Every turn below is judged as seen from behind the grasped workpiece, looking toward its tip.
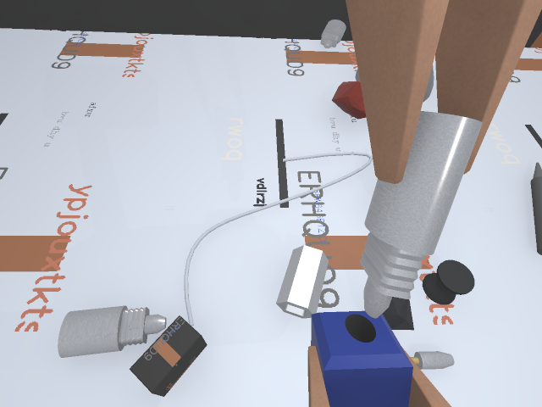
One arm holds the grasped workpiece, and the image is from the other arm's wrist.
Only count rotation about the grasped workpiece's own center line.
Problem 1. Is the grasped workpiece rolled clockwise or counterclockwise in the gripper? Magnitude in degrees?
Clockwise, 23°
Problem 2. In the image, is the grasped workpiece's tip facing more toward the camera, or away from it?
Away
